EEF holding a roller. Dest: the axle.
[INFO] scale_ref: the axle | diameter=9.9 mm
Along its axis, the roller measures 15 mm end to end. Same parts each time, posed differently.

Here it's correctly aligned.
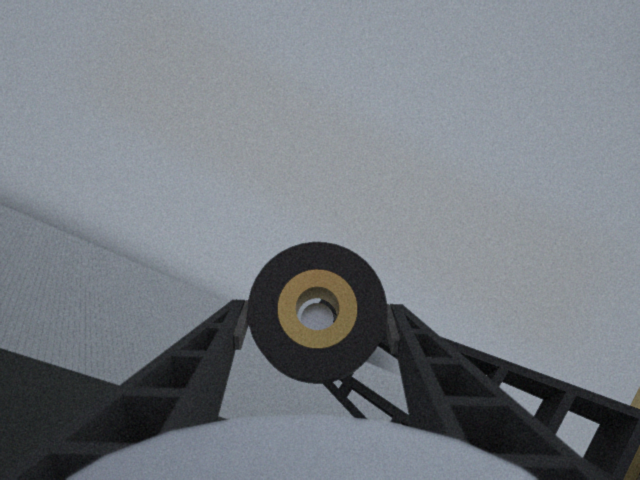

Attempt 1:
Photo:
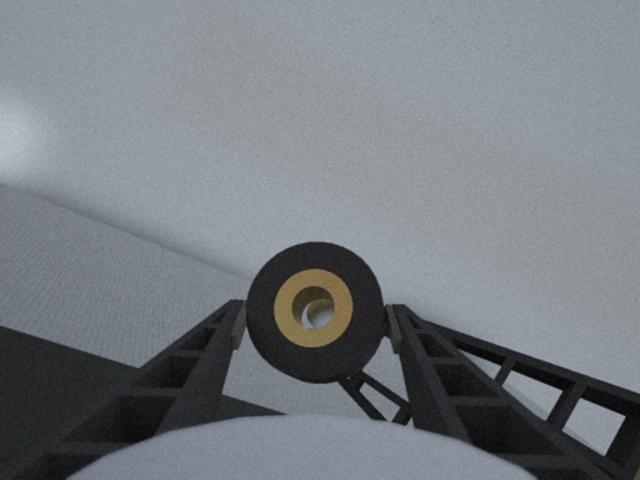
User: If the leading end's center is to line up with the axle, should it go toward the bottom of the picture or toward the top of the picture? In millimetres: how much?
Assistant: 2.4 mm up
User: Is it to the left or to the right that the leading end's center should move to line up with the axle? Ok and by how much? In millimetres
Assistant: 0.4 mm left
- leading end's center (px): (321, 318)
